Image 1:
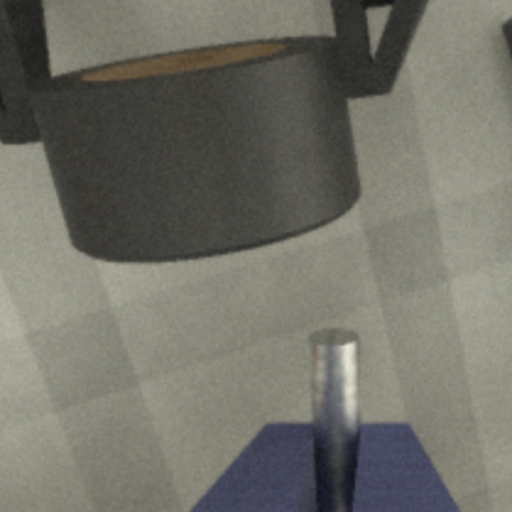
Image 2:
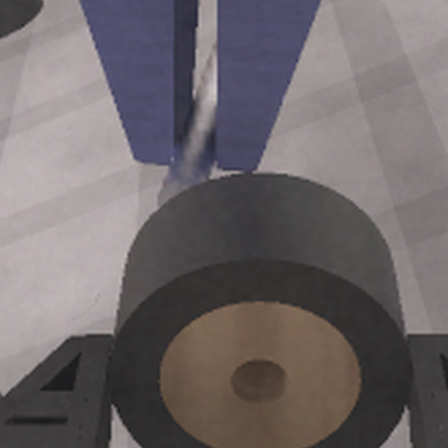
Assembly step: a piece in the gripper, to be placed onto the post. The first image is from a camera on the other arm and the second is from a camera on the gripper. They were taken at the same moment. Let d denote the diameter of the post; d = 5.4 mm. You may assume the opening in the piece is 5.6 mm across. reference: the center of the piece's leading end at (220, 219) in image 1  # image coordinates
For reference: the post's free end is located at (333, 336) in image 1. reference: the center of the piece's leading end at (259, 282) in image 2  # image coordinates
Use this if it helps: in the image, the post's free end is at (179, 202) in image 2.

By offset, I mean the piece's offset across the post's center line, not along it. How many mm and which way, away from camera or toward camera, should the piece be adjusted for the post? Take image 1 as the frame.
3 mm toward the camera.
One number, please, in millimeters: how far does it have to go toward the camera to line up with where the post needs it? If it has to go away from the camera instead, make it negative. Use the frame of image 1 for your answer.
+3 mm
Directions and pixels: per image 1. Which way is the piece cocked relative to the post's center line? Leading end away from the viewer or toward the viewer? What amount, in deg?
1 degree toward
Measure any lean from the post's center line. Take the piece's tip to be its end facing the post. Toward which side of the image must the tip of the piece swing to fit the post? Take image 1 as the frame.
Left
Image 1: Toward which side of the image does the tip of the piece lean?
Right
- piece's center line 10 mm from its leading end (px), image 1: (198, 119)
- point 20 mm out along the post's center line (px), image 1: (325, 145)
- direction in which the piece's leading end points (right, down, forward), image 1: [0.13, 0.89, 0.44]
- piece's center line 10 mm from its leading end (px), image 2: (259, 344)
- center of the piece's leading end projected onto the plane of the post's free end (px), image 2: (272, 218)
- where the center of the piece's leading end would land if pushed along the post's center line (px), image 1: (230, 332)
